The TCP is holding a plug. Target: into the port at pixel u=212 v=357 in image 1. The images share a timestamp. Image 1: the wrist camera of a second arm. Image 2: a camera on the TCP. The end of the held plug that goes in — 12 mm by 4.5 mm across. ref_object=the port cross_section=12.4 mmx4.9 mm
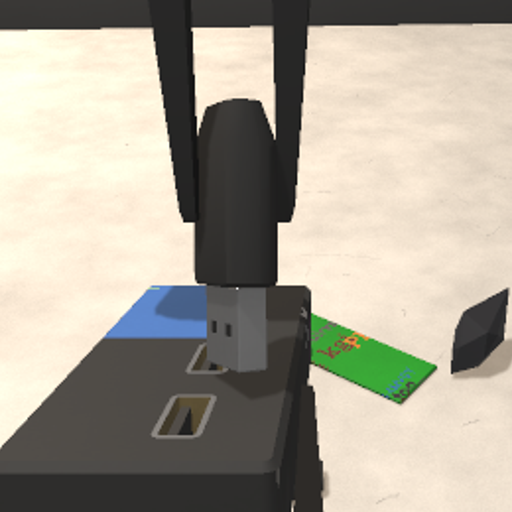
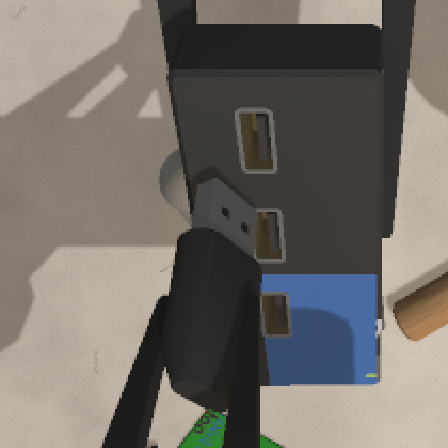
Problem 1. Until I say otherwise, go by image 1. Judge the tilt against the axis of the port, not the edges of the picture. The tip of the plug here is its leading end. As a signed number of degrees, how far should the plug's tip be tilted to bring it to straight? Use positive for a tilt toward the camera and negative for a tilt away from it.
-11°
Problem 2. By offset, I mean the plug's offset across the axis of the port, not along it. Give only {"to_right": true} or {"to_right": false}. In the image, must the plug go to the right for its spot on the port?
{"to_right": false}
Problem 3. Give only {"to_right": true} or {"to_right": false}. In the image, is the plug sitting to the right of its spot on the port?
{"to_right": true}
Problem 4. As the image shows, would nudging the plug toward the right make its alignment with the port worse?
Yes
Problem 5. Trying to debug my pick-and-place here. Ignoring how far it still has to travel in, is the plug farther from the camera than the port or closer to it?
Closer
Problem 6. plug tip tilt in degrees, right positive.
-2
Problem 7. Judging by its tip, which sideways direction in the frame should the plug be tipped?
Right
